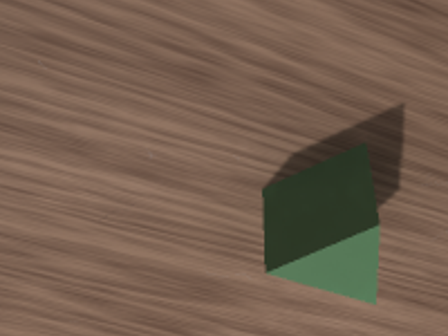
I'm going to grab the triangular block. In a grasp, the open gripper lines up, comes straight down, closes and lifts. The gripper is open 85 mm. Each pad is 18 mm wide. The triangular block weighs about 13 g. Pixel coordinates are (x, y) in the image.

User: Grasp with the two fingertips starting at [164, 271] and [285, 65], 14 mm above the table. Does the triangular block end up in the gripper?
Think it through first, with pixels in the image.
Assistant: Way in: clear.
Between the pads: nothing. They close 10 mm to the side of it.
Answer: No.
